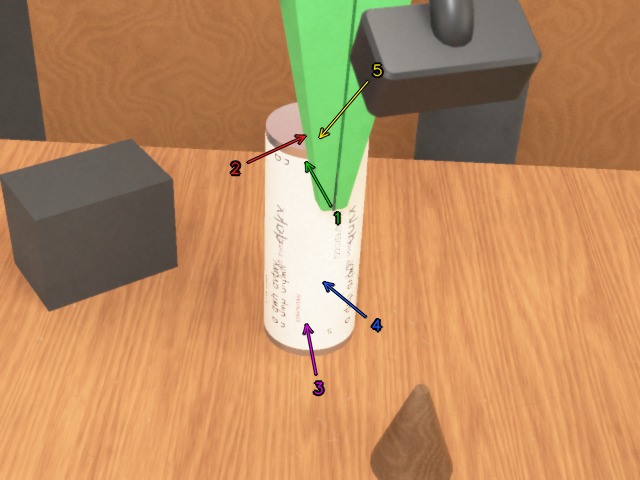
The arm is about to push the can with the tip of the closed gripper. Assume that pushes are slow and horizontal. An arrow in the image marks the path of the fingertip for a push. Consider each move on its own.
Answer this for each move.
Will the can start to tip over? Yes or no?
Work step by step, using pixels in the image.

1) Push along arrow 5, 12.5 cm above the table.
Center of mass: [313, 232]
Path: [367, 81] to [320, 137]
The push is 12.5 cm up, and the edge of the base is 2.6 cm past the center of mass.
Tipping takes table friction over about 0.2, and most tables have more.
Answer: Yes

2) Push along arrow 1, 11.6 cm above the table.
Center of mass: [313, 232]
Path: [330, 205] to [306, 162]
The push is 11.6 cm up, and the edge of the base is 2.6 cm past the center of mass.
Tipping takes table friction over about 0.2, and most tables have more.
Answer: Yes
